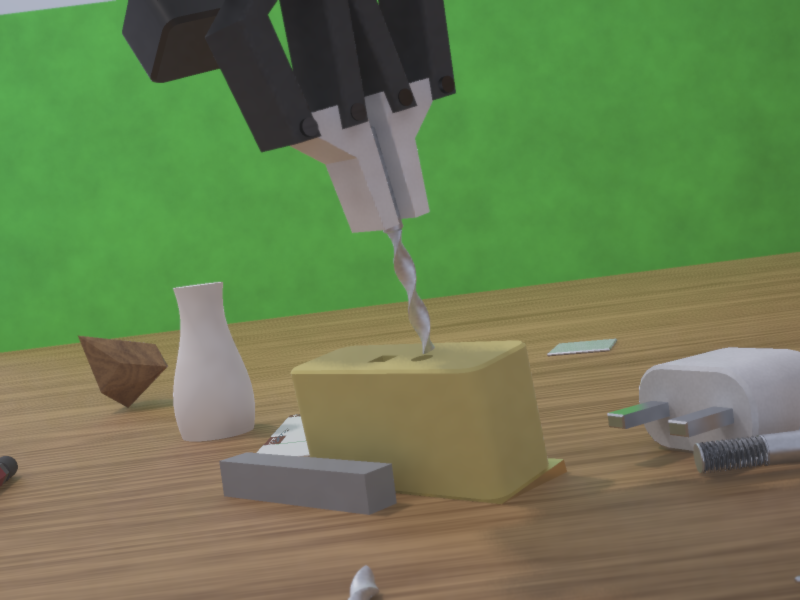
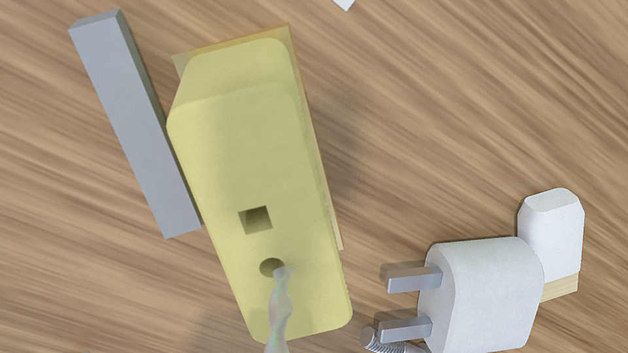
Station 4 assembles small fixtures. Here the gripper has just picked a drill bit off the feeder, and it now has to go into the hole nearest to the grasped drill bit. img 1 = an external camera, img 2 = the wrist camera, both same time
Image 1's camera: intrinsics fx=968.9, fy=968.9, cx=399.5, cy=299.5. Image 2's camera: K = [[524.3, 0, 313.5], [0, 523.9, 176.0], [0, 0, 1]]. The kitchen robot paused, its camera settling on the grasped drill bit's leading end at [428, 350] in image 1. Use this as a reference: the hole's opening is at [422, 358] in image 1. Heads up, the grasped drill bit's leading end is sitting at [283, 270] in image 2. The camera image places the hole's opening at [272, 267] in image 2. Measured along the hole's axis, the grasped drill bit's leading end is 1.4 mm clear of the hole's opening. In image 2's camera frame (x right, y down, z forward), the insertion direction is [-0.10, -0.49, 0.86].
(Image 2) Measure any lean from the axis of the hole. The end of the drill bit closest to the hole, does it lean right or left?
It leans right.
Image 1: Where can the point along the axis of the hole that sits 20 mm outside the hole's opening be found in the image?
[407, 288]
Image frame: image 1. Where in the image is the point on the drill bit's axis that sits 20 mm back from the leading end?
[409, 282]
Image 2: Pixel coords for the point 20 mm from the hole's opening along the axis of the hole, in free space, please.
[275, 328]
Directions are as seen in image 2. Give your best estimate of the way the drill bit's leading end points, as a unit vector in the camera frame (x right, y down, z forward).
[0.00, -0.50, 0.86]
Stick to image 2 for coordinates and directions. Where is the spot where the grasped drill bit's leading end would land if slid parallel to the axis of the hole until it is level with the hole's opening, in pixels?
[283, 266]
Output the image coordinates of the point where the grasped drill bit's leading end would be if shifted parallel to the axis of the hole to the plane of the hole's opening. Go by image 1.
[429, 355]
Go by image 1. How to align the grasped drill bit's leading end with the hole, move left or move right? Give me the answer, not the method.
Left
